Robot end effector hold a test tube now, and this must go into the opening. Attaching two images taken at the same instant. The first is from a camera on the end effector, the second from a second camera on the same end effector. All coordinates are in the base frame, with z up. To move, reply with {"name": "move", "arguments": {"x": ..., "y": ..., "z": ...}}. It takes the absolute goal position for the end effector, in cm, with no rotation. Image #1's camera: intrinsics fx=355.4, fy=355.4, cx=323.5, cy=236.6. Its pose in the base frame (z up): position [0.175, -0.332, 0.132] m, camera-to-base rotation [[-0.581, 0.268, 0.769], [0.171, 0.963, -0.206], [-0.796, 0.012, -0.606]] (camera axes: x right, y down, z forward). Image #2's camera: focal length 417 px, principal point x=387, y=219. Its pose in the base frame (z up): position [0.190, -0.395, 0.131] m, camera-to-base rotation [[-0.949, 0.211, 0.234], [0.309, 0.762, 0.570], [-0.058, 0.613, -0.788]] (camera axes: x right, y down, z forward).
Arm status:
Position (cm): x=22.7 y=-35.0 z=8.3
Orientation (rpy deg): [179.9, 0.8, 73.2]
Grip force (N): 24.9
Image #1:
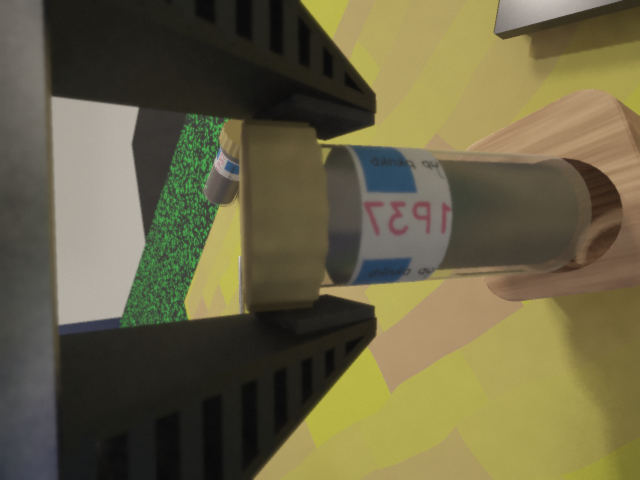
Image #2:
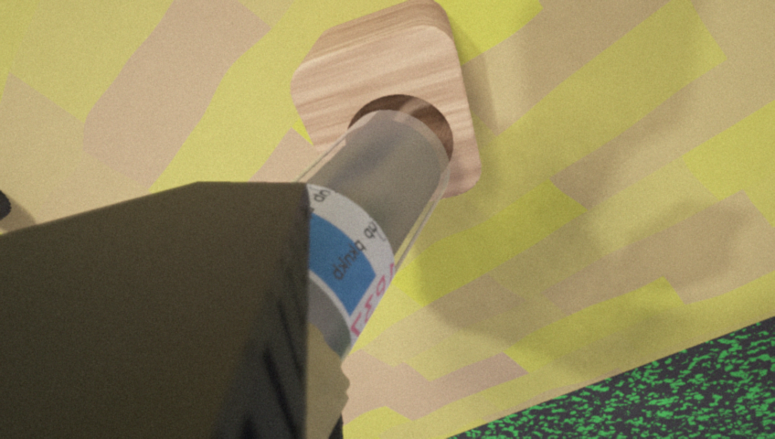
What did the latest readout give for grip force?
24.9 N
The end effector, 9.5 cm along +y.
{"name": "move", "arguments": {"x": 22.7, "y": -25.5, "z": 8.3}}
